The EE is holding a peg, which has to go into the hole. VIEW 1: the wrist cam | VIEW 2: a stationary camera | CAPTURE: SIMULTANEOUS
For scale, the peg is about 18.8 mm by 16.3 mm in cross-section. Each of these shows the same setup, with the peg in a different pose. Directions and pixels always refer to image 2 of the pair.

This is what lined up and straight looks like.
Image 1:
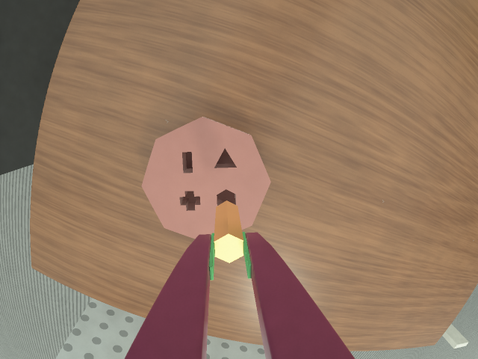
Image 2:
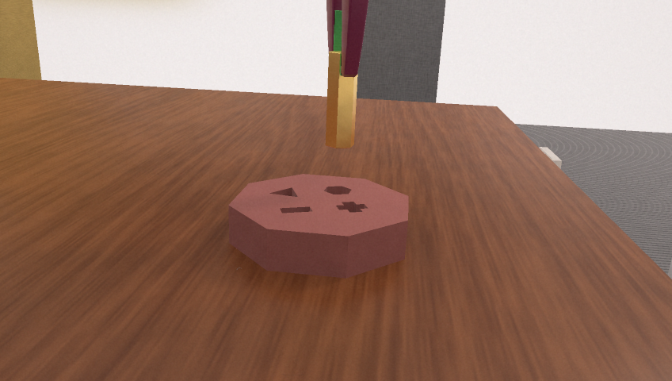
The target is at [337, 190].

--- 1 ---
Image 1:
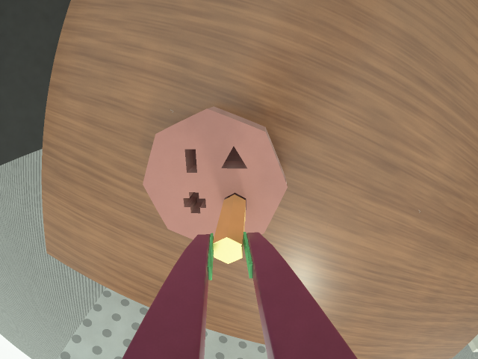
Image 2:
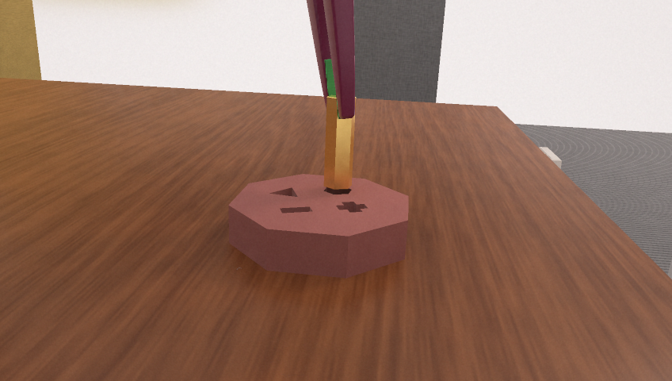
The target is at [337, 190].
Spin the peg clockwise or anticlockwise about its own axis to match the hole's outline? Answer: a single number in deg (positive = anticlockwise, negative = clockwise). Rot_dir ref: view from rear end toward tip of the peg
0.0
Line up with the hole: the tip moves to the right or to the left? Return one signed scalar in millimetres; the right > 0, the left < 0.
0.1
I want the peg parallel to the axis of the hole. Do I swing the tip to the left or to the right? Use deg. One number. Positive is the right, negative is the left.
-0.1
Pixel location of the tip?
[337, 186]
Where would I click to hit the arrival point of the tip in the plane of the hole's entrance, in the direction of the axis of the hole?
[337, 190]

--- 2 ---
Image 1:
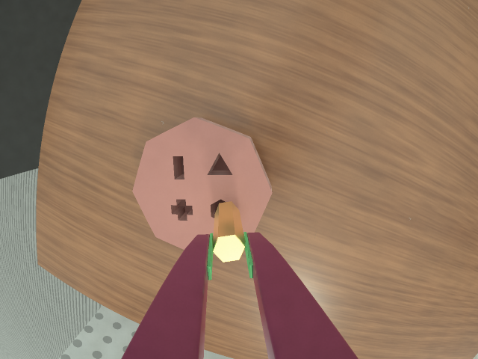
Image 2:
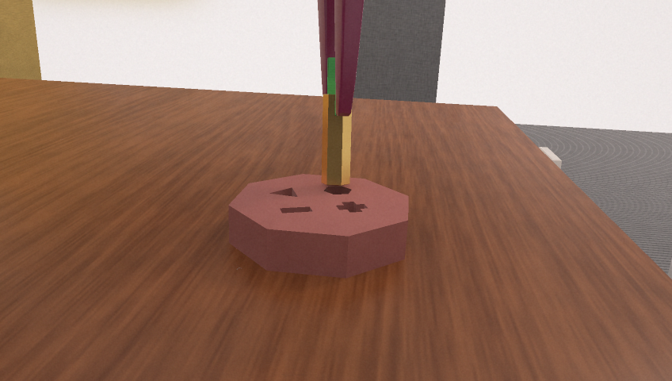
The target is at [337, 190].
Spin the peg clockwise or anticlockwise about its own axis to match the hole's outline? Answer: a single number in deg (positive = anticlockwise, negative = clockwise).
22.7
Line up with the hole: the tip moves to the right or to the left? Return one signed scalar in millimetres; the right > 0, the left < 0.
1.6
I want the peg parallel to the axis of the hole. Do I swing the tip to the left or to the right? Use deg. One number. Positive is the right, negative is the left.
-1.2
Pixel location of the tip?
[335, 183]
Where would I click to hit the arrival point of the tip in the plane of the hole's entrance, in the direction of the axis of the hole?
[335, 187]

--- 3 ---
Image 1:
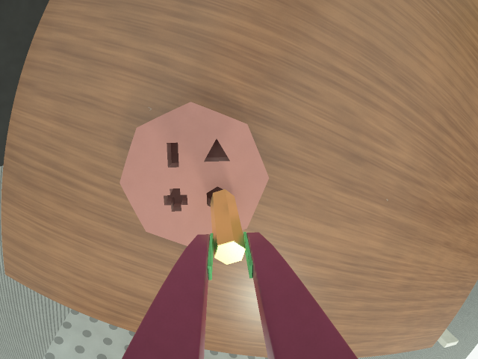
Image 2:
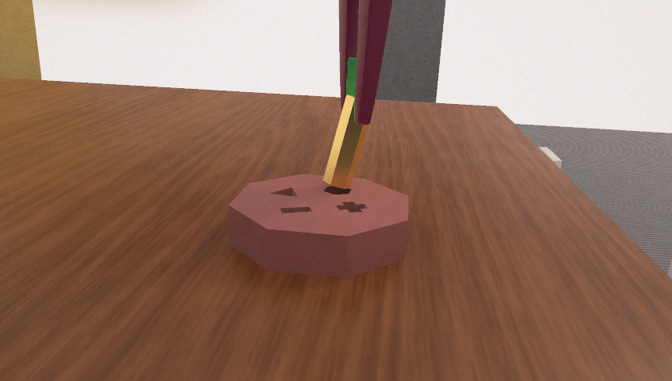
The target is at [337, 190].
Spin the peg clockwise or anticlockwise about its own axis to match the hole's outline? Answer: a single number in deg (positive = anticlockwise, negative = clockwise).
12.6
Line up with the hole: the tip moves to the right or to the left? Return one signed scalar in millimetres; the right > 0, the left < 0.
0.9
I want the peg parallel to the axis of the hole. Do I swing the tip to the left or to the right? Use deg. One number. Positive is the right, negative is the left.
12.9
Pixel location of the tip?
[336, 184]
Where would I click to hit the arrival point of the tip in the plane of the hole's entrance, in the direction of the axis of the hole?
[336, 188]

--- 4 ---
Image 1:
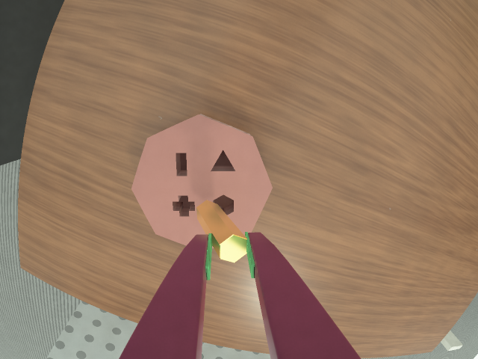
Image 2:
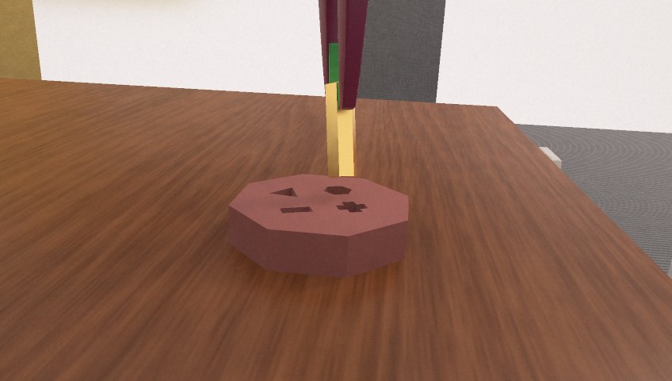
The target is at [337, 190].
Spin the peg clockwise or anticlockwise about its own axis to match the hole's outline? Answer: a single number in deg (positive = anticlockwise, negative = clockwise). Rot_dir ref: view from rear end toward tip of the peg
-1.7
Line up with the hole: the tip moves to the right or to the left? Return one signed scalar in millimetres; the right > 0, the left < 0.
-2.8
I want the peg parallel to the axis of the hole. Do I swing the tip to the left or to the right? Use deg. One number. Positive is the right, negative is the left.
-4.4
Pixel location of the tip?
[342, 177]
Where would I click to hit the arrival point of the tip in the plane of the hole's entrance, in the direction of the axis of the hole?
[341, 196]

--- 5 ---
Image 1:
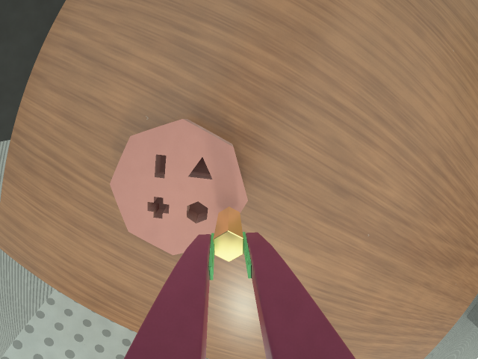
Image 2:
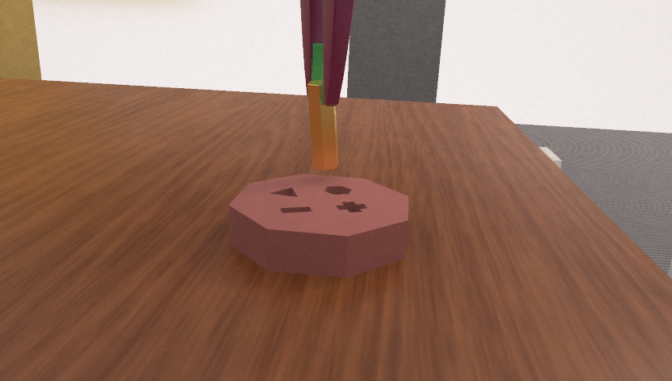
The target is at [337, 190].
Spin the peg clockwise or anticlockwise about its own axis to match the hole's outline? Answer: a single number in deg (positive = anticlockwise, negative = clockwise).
-8.6
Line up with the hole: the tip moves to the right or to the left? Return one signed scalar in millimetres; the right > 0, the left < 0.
8.5
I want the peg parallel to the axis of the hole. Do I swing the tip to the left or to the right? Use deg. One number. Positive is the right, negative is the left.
-5.2
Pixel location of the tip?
[326, 166]
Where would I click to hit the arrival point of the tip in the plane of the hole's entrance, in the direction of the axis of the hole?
[325, 178]
